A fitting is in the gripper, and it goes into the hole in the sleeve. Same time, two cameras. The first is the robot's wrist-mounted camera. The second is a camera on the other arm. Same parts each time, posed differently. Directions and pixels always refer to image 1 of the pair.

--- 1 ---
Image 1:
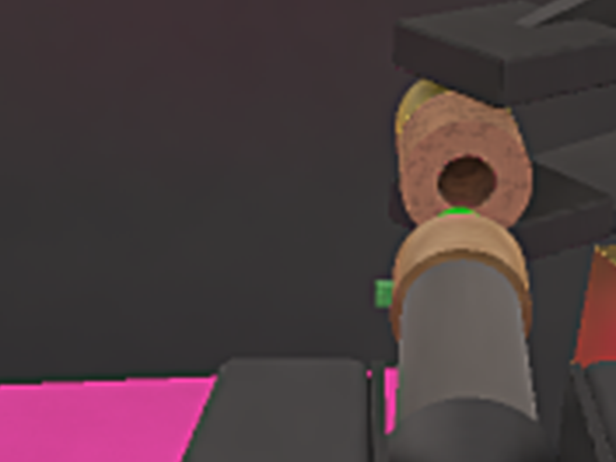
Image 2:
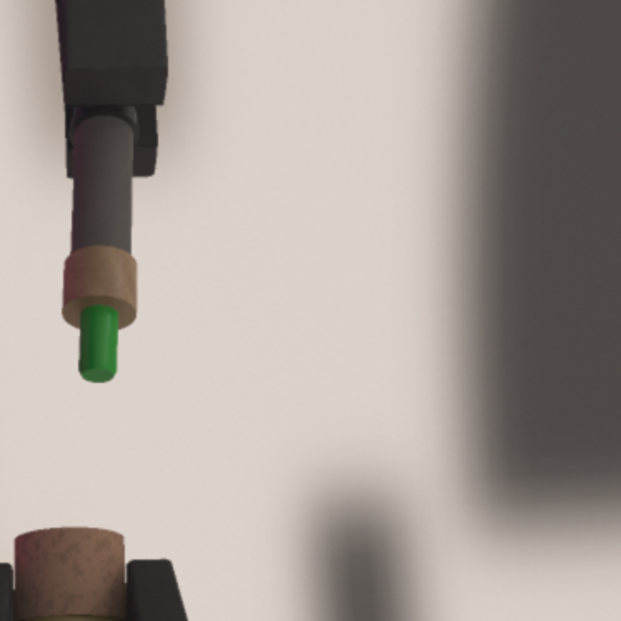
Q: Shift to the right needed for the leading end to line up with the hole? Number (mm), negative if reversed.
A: 2

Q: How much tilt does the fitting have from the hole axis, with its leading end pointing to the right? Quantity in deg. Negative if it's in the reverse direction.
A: 3

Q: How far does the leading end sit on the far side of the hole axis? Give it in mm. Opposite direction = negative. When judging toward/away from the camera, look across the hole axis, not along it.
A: -6

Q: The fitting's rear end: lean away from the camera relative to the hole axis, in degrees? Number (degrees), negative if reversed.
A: -4
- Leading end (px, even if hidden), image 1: [457, 233]
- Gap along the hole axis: 29 mm

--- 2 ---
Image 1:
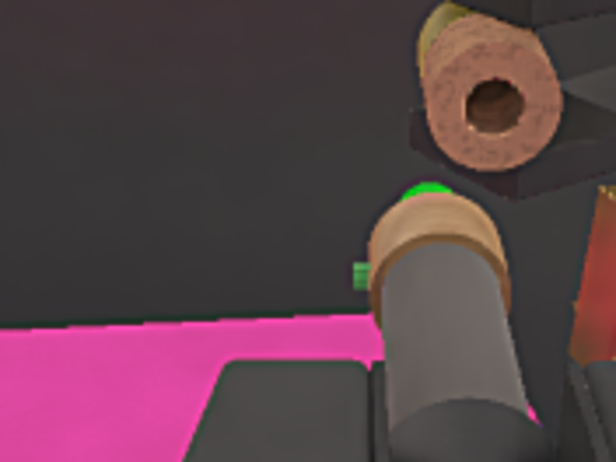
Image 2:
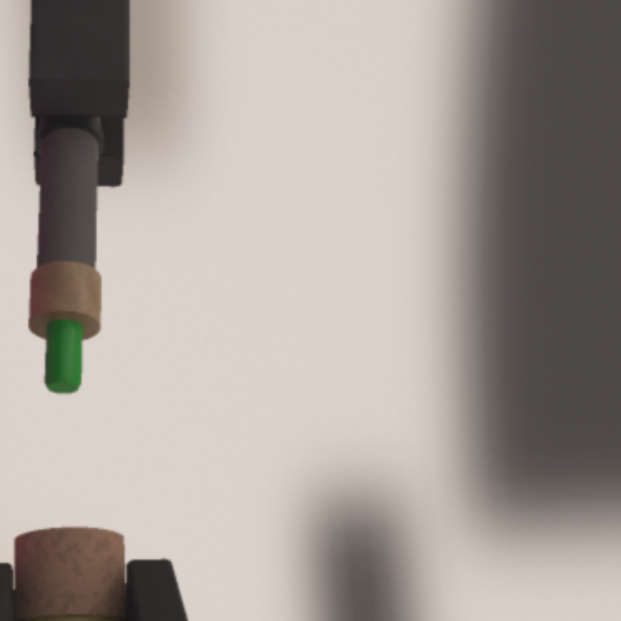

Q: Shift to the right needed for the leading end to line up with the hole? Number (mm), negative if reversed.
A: 10

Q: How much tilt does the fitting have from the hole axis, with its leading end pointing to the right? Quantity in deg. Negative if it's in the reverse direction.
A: 0

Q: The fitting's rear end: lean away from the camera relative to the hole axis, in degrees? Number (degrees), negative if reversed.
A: -3
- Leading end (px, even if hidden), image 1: [428, 208]
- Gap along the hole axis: 29 mm

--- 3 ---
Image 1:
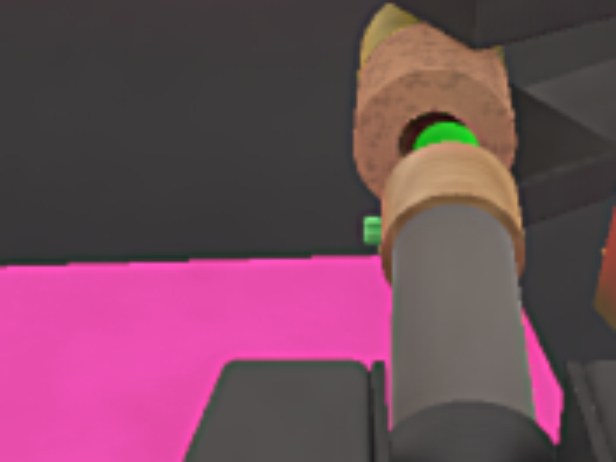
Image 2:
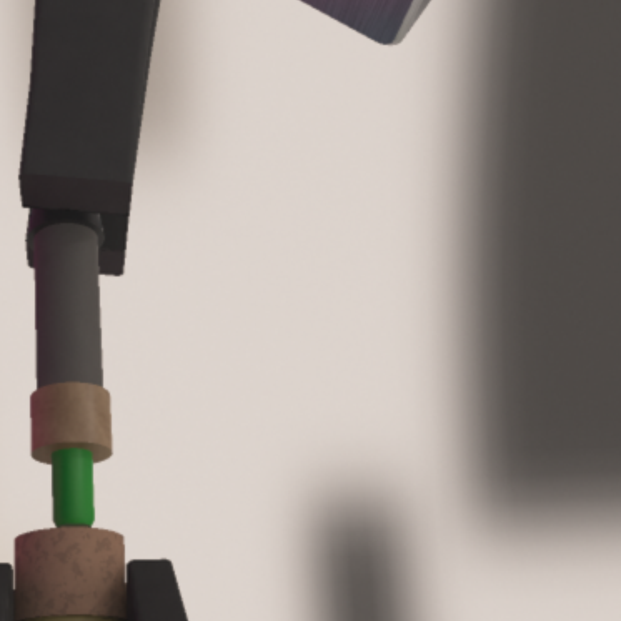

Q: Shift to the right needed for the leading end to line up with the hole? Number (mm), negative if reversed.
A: -1

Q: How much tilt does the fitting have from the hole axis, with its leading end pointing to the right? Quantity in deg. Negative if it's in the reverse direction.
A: 0

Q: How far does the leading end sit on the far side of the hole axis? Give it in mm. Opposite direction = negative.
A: -1

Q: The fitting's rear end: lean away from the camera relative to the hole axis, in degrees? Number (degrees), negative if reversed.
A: 0
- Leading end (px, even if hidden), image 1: [445, 146]
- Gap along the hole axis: 2 mm
